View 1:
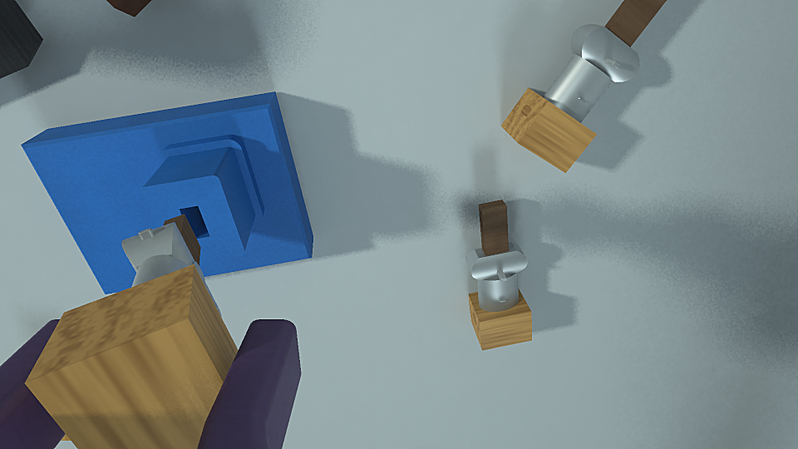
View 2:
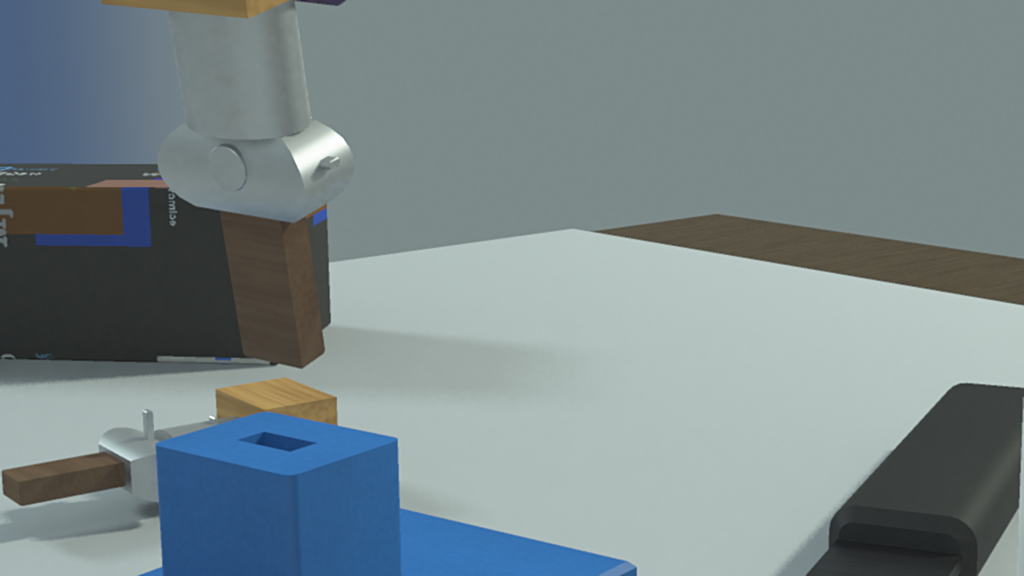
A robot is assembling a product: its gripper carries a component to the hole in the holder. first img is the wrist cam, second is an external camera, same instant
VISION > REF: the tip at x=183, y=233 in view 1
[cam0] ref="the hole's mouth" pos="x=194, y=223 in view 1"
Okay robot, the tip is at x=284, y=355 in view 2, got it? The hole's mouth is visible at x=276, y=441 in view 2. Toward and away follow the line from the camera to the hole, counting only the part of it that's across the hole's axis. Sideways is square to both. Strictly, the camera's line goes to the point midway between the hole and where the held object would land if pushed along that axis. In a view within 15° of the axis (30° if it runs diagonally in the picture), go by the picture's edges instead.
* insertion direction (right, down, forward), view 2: [0.02, 0.98, 0.19]

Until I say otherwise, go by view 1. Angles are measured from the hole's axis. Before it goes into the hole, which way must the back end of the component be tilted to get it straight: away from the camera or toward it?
The back end must be tilted 13° away from the camera.

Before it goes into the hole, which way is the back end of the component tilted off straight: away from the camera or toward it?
The back end is tilted 13° toward the camera.
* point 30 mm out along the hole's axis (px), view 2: x=265, y=179

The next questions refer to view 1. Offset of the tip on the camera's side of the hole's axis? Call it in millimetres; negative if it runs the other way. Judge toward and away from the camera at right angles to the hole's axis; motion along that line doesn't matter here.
3
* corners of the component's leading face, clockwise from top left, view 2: x=246, y=356, x=268, y=341, x=323, y=353, x=301, y=369
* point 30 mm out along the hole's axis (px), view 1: x=153, y=301

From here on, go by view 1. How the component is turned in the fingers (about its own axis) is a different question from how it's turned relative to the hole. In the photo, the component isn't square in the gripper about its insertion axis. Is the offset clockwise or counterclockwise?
Counterclockwise
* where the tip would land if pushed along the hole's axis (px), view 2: x=288, y=448
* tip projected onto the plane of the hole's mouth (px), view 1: x=195, y=210
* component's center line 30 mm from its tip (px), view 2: x=244, y=98

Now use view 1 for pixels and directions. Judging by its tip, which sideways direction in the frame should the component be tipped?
Right

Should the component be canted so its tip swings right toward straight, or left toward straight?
Right
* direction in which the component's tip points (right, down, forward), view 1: [-0.33, -0.35, 0.88]

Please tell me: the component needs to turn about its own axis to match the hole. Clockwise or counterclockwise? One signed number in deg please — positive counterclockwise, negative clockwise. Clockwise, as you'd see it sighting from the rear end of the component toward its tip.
-5

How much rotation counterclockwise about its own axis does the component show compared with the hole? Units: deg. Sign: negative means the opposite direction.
5
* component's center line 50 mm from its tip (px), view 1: x=157, y=380
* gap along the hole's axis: 11 mm

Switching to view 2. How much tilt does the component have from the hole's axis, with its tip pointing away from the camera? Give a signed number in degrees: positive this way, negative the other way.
13

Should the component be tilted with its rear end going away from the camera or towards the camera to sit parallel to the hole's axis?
away
